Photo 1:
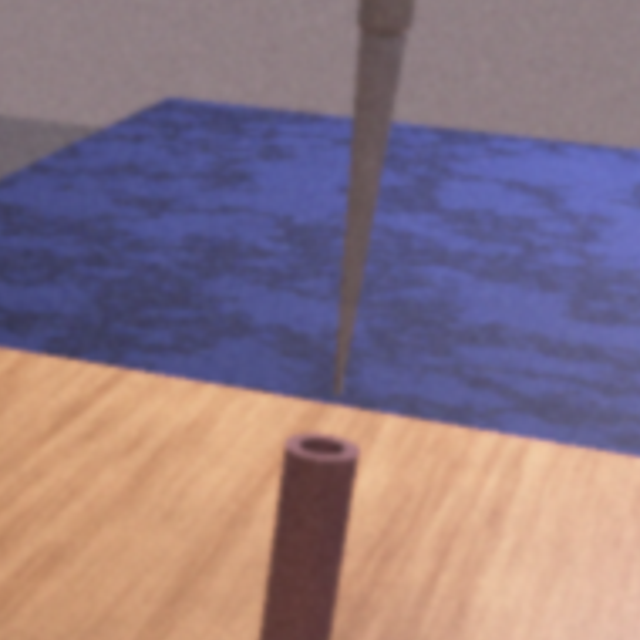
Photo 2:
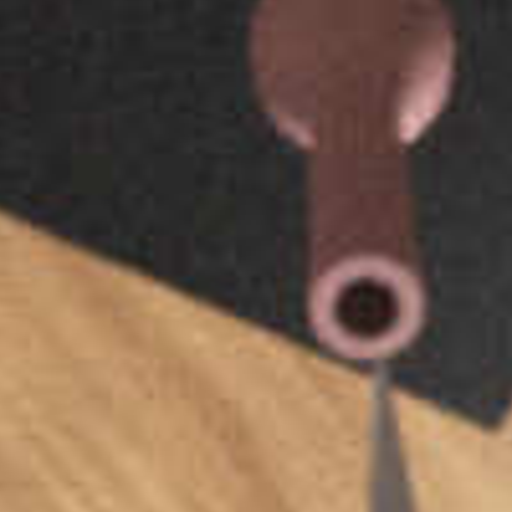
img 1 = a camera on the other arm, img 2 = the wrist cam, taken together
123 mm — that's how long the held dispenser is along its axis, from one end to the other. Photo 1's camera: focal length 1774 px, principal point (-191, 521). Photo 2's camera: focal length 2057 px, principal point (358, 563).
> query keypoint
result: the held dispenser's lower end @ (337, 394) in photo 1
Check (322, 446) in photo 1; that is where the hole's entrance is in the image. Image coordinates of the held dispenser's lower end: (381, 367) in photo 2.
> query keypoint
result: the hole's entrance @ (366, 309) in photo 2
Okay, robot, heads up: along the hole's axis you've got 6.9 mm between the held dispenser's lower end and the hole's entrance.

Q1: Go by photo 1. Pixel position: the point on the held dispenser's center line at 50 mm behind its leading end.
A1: (384, 27)
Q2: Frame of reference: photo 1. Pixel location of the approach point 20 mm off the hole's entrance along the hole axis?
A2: (341, 309)
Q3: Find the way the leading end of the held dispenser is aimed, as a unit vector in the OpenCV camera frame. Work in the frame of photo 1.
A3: [0.01, 0.91, 0.42]
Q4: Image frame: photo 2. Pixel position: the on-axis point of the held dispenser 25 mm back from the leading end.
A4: (391, 502)
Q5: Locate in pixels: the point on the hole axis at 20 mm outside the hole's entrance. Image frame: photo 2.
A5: (372, 409)
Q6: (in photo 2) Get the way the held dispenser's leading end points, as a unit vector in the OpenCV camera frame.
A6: [-0.02, -0.51, 0.86]
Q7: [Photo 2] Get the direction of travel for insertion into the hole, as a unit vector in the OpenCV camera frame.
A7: [-0.02, -0.52, 0.85]
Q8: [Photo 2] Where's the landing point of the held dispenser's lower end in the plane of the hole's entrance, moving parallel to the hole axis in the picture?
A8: (378, 334)
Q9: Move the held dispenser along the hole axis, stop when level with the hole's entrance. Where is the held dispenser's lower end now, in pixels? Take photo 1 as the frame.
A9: (330, 440)
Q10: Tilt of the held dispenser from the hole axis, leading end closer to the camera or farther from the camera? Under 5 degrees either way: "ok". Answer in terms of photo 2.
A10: ok
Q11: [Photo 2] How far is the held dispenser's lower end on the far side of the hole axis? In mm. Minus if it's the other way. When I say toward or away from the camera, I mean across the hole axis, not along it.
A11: 3
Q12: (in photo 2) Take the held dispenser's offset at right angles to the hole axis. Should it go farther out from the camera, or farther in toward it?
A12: Farther in toward the camera, 3 mm.
